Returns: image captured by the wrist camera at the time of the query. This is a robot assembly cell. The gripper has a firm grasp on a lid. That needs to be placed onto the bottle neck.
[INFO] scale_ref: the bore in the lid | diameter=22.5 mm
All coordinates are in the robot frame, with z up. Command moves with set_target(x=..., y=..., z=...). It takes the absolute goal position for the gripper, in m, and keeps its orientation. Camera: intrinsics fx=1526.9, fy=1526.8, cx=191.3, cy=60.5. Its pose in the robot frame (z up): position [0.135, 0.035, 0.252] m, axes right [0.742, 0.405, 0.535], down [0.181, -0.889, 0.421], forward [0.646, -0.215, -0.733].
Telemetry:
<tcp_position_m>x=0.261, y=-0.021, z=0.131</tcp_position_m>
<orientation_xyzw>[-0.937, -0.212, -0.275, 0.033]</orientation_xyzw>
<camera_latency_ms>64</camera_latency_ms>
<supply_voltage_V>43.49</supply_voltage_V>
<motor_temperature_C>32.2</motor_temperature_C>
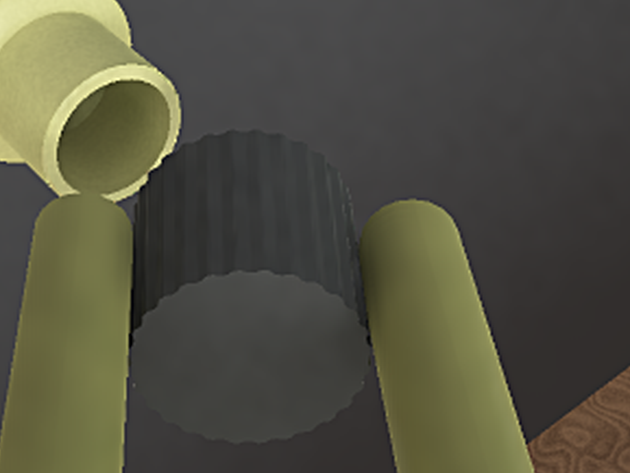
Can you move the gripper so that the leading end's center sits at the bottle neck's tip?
set_target(x=0.257, y=-0.023, z=0.107)
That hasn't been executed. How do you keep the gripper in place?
set_target(x=0.261, y=-0.021, z=0.131)
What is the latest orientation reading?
[-0.937, -0.212, -0.275, 0.033]
